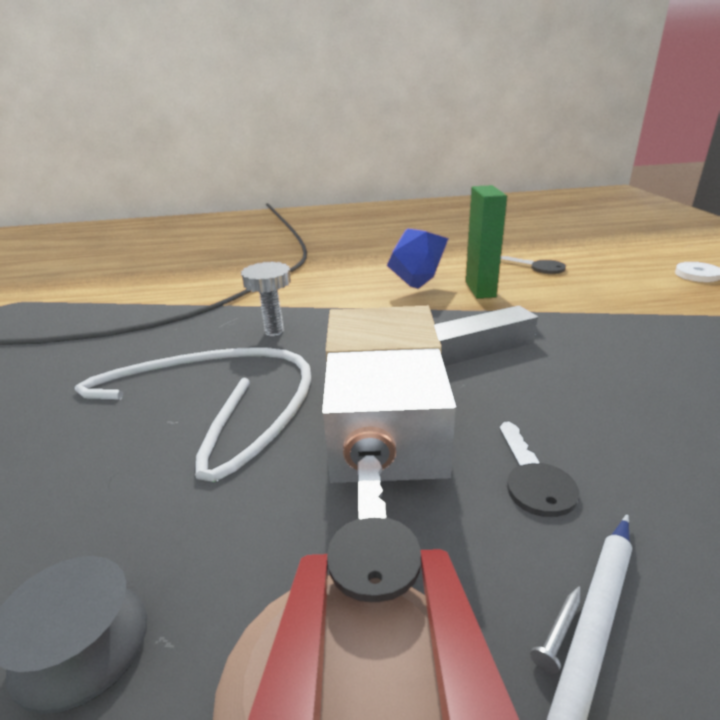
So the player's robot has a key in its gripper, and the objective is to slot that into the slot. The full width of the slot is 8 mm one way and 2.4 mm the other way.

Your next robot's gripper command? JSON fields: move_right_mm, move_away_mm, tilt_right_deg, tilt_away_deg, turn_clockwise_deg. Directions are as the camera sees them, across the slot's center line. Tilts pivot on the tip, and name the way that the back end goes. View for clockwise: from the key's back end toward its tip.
{"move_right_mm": 0.0, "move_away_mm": 0.0, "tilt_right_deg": 0, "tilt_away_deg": 0, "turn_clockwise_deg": 0}
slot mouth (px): (369, 453)
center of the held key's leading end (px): (369, 458)
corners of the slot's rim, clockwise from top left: (358, 451), (381, 450), (381, 455), (358, 456)
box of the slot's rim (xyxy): [358, 450, 381, 456]
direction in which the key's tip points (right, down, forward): [-0.02, -0.51, 0.86]
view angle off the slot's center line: 41°
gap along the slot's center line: 3 mm
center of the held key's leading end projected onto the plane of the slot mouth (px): (369, 453)
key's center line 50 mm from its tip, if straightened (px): (374, 586)
